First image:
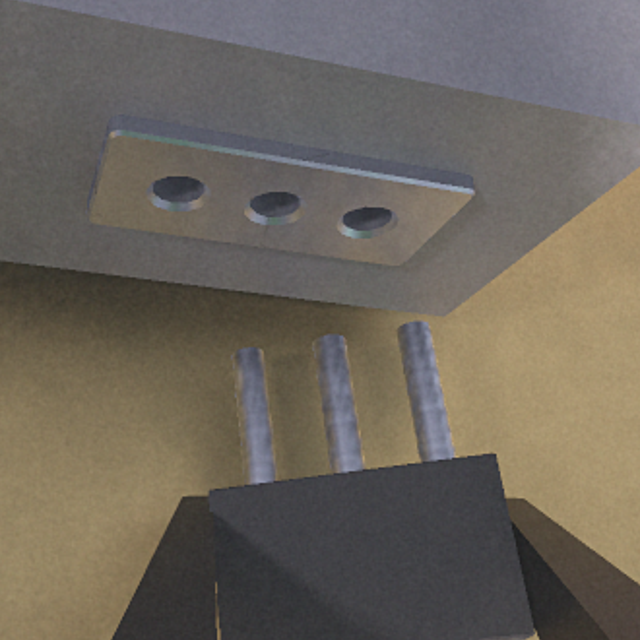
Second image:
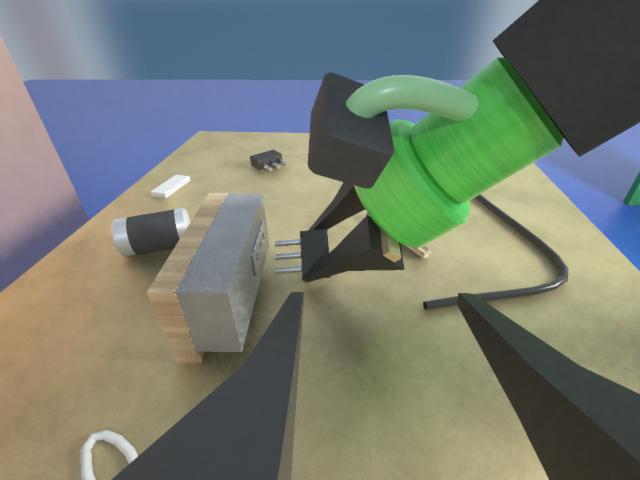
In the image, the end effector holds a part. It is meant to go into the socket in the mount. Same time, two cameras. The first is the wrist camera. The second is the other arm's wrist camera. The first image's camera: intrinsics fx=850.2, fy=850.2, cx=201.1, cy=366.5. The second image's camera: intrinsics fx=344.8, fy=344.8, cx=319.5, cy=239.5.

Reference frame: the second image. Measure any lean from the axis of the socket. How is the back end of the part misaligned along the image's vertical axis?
Tilted up

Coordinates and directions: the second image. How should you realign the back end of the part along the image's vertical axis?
Tilt it down

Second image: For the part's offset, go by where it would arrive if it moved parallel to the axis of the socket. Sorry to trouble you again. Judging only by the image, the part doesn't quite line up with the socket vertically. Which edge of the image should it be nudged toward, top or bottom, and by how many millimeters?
Top, 8 mm

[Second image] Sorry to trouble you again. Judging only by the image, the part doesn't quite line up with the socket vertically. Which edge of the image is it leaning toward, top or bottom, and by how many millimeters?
Bottom, 8 mm

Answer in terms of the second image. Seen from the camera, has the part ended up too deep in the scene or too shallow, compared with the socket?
Too deep

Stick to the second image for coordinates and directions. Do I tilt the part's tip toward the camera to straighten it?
No.

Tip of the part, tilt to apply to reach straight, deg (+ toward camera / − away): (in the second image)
-2°

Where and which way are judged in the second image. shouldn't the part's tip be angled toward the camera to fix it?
no
